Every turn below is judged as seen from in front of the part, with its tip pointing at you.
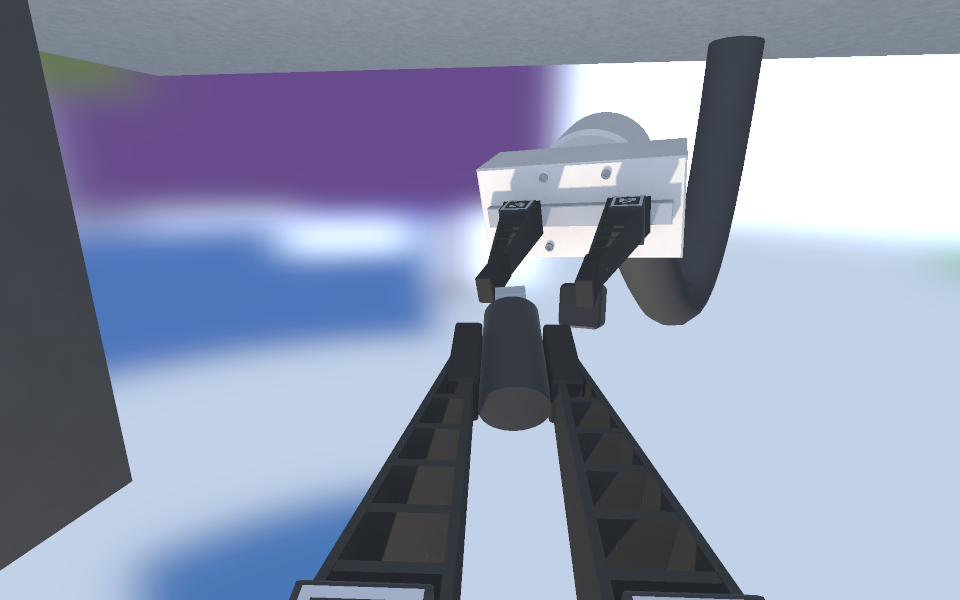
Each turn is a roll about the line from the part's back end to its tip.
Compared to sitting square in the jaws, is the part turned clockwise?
Yes
